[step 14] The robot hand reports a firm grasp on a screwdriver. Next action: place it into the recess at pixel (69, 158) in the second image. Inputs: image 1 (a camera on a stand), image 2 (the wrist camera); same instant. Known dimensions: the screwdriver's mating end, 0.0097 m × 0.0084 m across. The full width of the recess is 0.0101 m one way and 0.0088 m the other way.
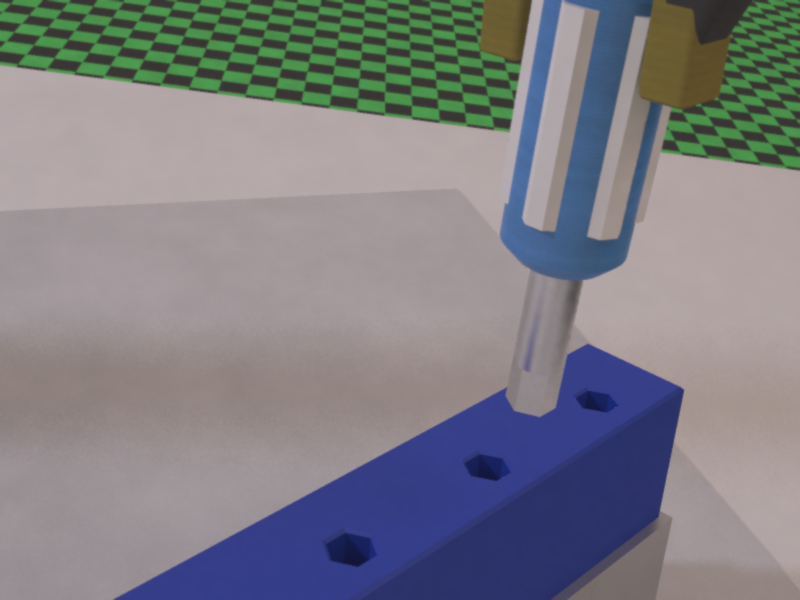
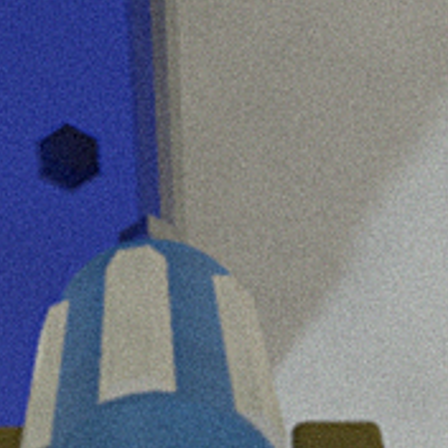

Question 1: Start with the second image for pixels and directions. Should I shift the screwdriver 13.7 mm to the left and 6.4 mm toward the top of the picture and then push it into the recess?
Not yet. Tilt the screwdriver's back end 4 degrees to the left, pivoting on its tip. Then make that move, and guide it straight in.
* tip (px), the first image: (529, 404)
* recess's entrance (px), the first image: (487, 465)
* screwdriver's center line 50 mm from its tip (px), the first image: (579, 163)
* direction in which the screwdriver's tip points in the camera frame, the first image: [-0.11, 0.86, 0.50]
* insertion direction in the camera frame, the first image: [-0.05, 0.89, 0.46]
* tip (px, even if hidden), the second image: (149, 247)
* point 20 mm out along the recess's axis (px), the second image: (52, 191)
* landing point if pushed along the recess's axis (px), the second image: (159, 200)
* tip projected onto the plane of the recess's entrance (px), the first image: (516, 508)
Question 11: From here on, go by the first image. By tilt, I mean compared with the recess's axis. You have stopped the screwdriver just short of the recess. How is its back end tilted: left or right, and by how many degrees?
Right, 4°
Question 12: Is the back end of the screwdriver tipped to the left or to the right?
right
